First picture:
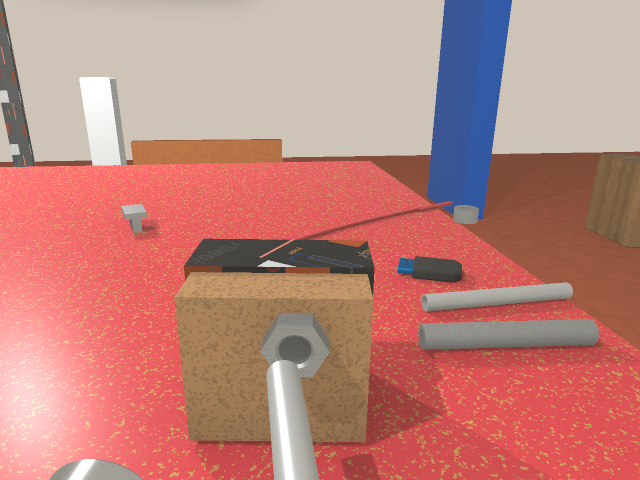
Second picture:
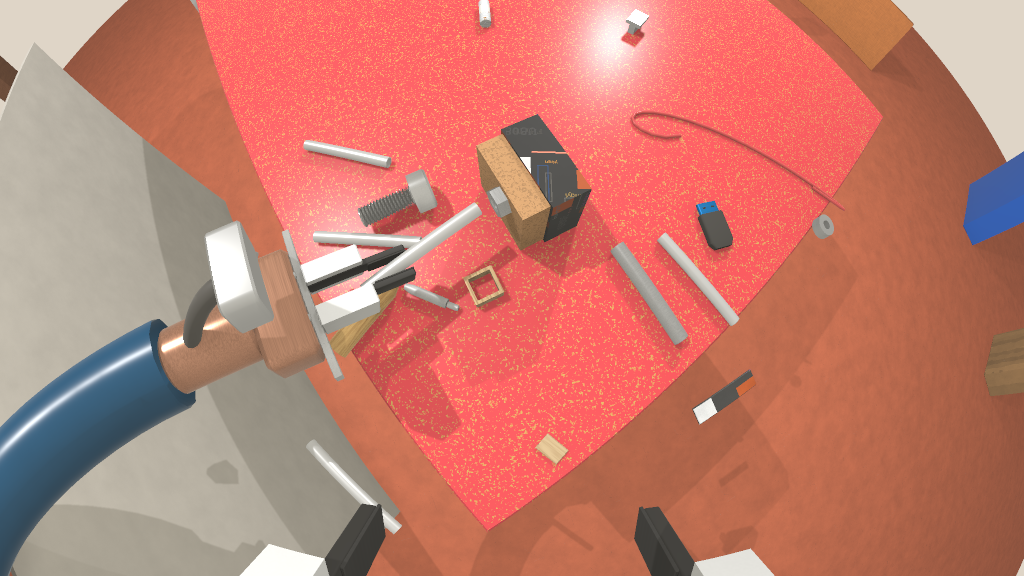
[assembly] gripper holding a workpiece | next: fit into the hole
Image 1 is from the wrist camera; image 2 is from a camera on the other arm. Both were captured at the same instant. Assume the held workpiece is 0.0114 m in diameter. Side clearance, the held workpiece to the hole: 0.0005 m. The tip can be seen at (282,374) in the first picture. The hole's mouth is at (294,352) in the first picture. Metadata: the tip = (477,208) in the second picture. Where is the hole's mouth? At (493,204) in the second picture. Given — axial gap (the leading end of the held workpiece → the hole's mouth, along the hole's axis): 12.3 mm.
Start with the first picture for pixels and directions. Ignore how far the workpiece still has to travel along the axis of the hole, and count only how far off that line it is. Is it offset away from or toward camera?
Away
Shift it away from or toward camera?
Toward
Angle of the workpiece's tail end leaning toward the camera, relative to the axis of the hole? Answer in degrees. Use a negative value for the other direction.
1
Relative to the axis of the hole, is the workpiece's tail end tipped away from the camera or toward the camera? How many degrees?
1° toward
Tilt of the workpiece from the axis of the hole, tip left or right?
Left
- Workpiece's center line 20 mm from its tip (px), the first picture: (287,412)
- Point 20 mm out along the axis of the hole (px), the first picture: (291,386)
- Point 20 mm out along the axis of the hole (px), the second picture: (471,215)
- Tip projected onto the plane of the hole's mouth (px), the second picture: (491,201)
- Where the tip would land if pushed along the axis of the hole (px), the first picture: (285,354)
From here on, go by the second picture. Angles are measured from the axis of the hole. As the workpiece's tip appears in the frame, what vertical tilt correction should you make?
Tip tilted down
